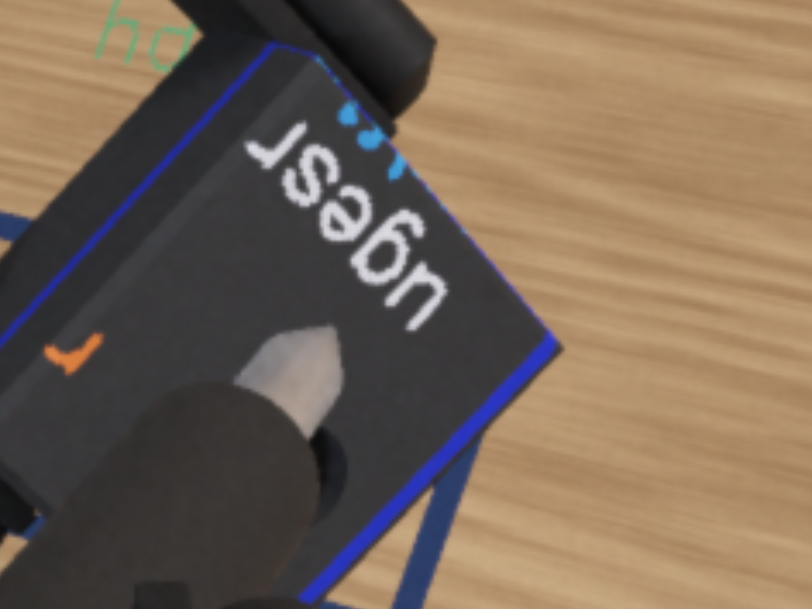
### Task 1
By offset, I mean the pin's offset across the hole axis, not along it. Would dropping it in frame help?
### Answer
Yes
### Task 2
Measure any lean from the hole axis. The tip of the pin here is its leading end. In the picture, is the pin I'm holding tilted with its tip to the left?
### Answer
No
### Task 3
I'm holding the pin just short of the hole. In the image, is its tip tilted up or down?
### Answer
Up
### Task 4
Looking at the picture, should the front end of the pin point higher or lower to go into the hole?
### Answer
lower
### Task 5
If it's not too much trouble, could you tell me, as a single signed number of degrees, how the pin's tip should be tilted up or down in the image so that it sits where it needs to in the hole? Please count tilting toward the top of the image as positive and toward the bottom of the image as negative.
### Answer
-6°
